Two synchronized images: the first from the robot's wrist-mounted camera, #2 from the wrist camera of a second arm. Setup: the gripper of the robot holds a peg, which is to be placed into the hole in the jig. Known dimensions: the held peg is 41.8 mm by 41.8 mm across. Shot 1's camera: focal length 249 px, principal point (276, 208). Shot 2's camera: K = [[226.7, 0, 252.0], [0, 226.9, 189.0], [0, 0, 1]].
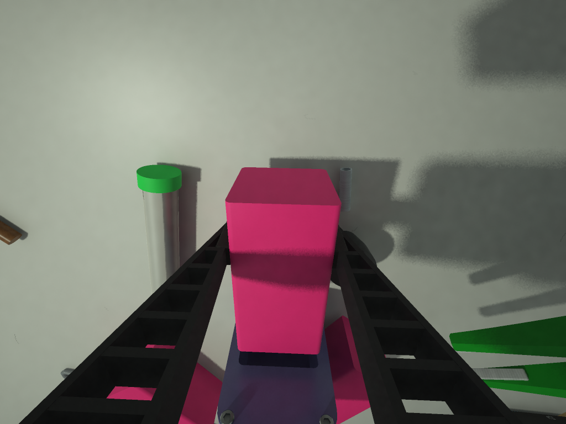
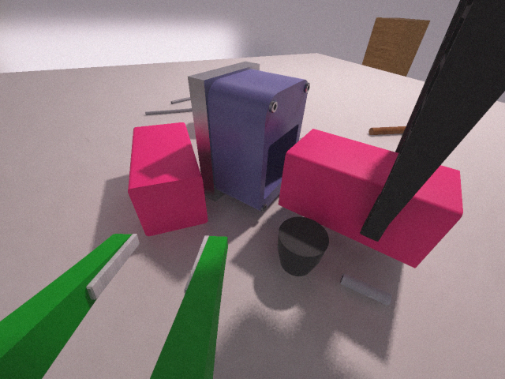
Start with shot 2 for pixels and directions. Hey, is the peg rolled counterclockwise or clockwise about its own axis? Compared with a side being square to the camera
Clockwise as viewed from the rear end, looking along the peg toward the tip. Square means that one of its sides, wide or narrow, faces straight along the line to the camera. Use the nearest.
Counterclockwise

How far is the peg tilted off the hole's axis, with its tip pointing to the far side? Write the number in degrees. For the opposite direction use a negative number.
0.0

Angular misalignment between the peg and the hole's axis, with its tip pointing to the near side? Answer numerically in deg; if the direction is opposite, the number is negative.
0.0

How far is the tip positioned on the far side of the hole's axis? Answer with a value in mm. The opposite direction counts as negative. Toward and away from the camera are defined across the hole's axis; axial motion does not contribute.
0
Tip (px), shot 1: (279, 317)
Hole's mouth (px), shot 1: (279, 330)
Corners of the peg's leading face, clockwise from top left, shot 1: (248, 289), (312, 291), (320, 354), (236, 351)
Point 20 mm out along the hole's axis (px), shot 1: (279, 306)
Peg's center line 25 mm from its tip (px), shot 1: (280, 284)
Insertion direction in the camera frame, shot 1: [-0.01, 0.89, 0.45]
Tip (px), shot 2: (295, 166)
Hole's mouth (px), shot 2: (281, 161)
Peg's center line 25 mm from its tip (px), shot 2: (331, 180)
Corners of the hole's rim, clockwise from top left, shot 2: (268, 146), (299, 123), (290, 172), (263, 200)
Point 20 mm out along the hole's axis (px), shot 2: (308, 171)
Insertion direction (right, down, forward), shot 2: [-0.83, -0.38, 0.41]
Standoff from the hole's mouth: 11 mm
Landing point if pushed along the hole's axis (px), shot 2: (281, 161)
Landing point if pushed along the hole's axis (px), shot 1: (279, 330)
